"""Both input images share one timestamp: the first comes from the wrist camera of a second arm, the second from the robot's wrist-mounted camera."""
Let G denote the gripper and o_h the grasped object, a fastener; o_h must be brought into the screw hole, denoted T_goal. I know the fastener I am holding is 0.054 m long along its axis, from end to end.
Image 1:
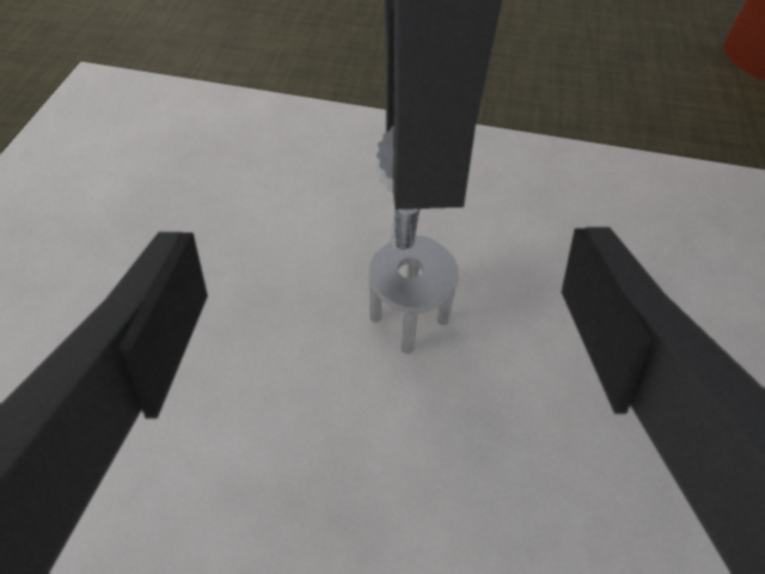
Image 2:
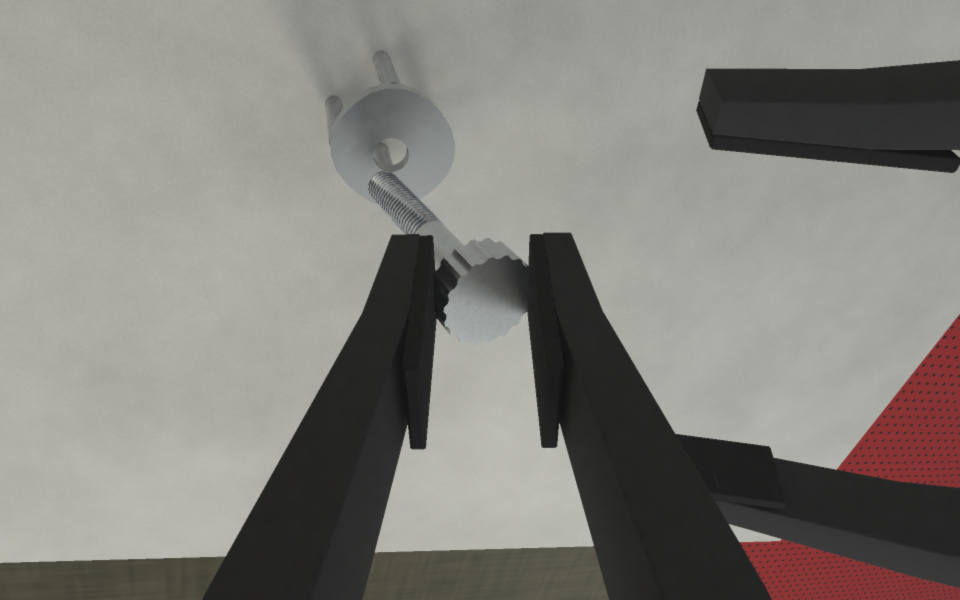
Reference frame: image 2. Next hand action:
Swing the fastener's back end 15 deg left and 3 deg closer to the camera, pivoting on its tip. Move the fastener 4.0 mm right and 2.2 mm closer to the camera. Then push it straight in.
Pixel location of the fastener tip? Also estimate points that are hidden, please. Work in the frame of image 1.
(402, 240)
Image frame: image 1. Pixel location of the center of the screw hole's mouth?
(410, 267)
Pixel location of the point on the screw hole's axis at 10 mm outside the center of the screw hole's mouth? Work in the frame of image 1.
(411, 250)
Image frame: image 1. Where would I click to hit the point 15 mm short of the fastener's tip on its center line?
(405, 221)
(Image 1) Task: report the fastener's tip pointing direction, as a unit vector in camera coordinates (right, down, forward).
[-0.02, 0.32, 0.95]
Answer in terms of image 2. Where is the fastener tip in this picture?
(382, 185)
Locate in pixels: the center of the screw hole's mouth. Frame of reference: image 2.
(391, 155)
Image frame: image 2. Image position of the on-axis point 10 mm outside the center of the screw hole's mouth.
(395, 171)
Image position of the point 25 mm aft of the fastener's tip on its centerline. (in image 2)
(424, 230)
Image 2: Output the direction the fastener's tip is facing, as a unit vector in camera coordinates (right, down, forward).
[-0.47, -0.52, 0.72]
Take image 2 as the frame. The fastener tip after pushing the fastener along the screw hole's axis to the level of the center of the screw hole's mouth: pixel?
(378, 166)
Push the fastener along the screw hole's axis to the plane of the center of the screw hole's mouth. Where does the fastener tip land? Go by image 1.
(401, 259)
